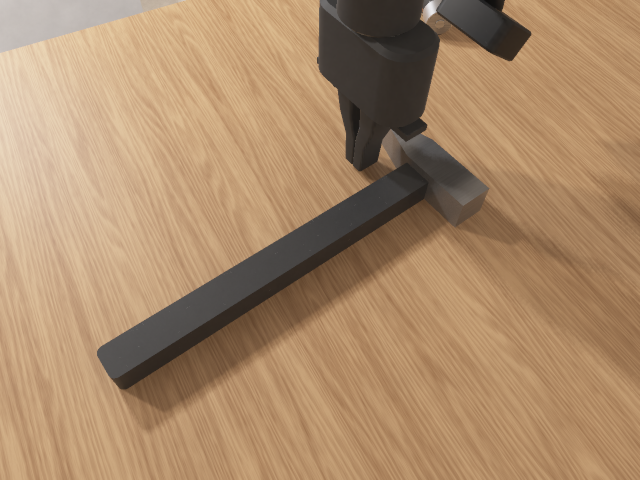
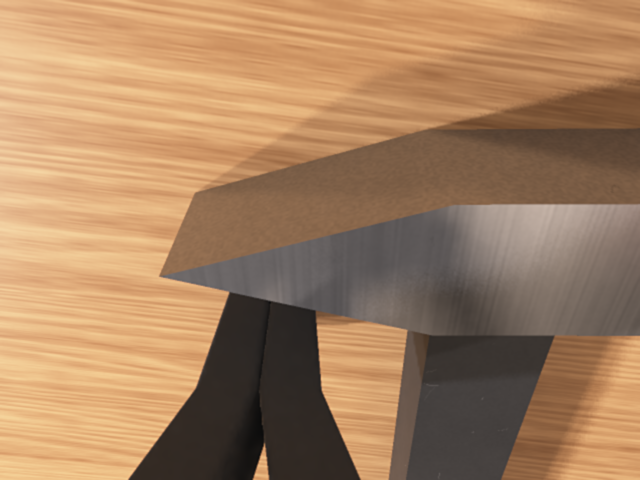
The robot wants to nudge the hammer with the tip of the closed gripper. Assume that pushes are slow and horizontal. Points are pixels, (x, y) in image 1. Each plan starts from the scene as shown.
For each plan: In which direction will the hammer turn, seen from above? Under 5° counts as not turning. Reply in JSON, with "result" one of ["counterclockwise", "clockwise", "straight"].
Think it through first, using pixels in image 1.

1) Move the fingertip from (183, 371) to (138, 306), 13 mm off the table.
Center of mass: (413, 184)
Looking along the push, its line passes 209 mm left of the center of mass.
Pushing on the left turns it clockwise.
Answer: {"result": "clockwise"}

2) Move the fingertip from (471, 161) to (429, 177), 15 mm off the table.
Center of mass: (413, 184)
The line of the push goes through the center of mass.
That leaves almost no lever to turn it.
Answer: {"result": "straight"}

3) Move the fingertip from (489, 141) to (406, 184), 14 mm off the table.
Center of mass: (413, 184)
Looking along the push, its line passes 2 mm right of the center of mass.
That leaves almost no lever to turn it.
Answer: {"result": "straight"}

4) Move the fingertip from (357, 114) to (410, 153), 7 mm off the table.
Center of mass: (413, 184)
Looking along the push, its line passes 26 mm left of the center of mass.
Pushing on the left turns it clockwise.
Answer: {"result": "clockwise"}

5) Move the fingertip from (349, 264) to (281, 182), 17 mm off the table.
Center of mass: (413, 184)
Looking along the push, its line passes 82 mm left of the center of mass.
Pushing on the left turns it clockwise.
Answer: {"result": "clockwise"}
